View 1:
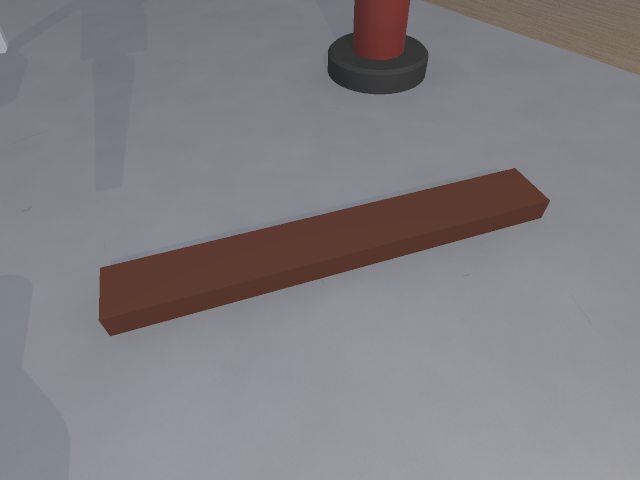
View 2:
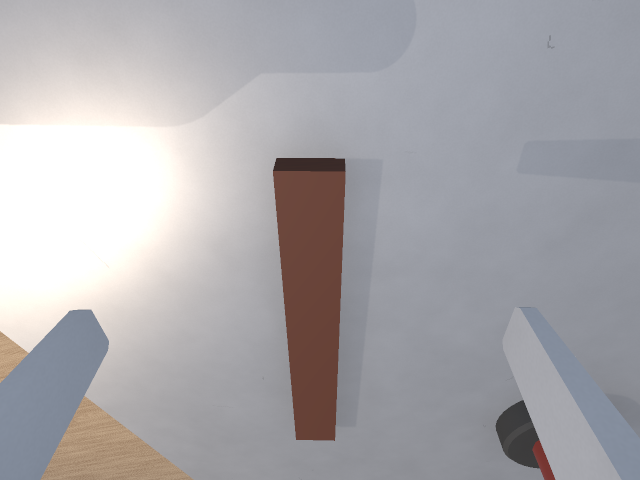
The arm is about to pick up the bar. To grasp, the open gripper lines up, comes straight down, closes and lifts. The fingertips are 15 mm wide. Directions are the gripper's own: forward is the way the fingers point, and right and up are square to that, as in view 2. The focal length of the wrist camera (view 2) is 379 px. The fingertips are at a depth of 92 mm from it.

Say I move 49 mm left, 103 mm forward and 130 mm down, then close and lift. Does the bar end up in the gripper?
No.

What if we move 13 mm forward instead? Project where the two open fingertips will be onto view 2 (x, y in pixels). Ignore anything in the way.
(123, 289) and (490, 286)

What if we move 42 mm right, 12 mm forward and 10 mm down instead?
(280, 315) and (638, 313)
